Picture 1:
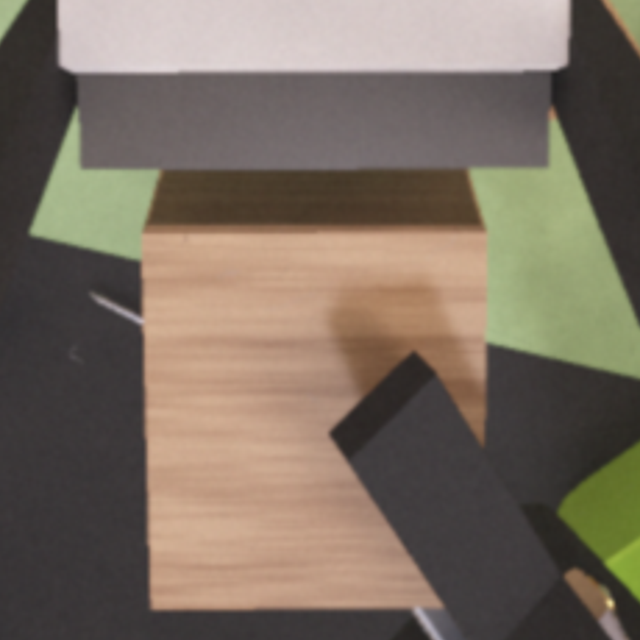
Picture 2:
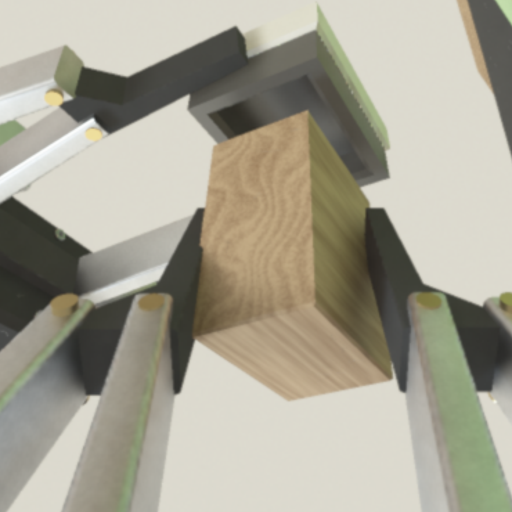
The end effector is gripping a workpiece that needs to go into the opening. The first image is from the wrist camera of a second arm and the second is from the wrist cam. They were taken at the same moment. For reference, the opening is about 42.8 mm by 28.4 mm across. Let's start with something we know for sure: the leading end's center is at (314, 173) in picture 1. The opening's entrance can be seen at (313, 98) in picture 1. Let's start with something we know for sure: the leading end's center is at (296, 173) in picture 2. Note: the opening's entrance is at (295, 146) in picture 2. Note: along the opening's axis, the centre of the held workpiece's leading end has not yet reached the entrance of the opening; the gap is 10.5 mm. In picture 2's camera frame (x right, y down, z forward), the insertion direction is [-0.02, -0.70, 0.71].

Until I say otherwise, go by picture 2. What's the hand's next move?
It's lined up and straight, so slide it straight in.

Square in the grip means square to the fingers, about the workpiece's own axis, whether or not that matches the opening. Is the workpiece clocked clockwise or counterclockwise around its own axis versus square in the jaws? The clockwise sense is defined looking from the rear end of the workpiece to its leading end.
counterclockwise
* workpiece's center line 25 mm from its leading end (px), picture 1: (315, 346)
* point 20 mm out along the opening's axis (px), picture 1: (314, 239)
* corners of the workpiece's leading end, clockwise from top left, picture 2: (216, 144), (306, 111), (366, 199), (287, 224)
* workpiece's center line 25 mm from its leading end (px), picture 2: (297, 250)
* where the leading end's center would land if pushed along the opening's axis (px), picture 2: (295, 146)
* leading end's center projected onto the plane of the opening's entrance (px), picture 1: (313, 98)

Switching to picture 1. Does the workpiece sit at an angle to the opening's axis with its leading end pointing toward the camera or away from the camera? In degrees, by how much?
0 deg

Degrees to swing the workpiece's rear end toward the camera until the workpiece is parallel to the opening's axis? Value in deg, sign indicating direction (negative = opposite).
0
